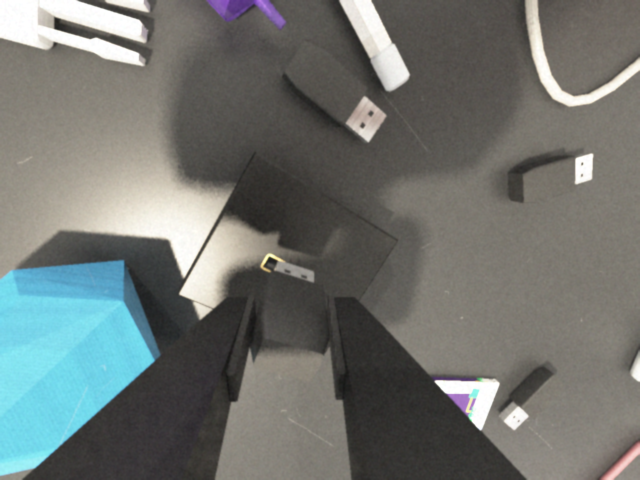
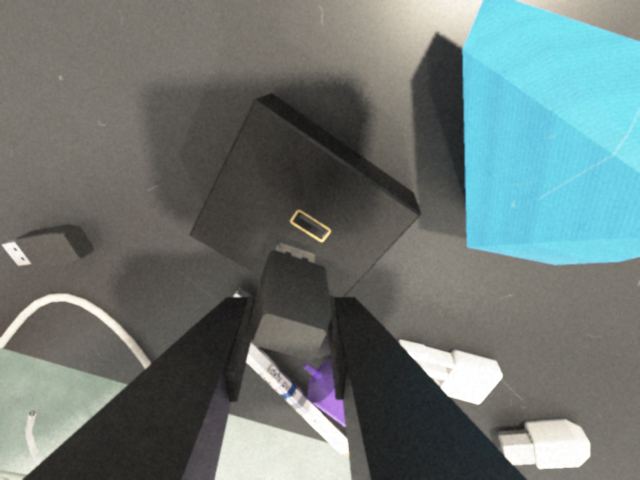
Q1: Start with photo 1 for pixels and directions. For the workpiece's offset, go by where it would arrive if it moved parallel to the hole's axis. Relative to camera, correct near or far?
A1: Far
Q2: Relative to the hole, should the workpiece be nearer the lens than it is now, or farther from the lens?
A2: Farther
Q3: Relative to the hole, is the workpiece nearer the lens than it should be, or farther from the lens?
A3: Nearer
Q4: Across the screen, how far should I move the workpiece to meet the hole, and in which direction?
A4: 4 mm to the left
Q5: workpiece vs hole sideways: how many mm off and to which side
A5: 4 mm, right
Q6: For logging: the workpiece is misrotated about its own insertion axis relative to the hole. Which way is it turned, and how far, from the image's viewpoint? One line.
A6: counterclockwise 11 degrees
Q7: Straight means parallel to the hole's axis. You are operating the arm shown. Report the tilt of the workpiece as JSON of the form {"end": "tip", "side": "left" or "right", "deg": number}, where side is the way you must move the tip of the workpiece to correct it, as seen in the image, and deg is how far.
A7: {"end": "tip", "side": "left", "deg": 11}
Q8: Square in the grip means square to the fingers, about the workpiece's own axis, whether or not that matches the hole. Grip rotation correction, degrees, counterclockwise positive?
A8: +20°
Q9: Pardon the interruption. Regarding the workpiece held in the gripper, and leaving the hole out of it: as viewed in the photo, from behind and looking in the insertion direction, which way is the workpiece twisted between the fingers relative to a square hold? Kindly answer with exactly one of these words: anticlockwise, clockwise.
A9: clockwise
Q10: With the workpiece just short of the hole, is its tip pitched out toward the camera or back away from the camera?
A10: Out toward the camera
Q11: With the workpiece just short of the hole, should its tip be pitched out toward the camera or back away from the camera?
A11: Back away from the camera
